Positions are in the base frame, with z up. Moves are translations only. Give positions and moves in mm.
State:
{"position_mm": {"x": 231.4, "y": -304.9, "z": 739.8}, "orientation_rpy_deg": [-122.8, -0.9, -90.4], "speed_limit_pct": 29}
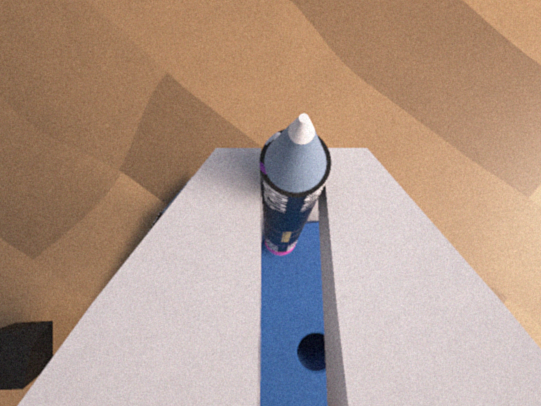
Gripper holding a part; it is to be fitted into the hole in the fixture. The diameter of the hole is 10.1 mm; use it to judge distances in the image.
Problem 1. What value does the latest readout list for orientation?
[-122.8, -0.9, -90.4]
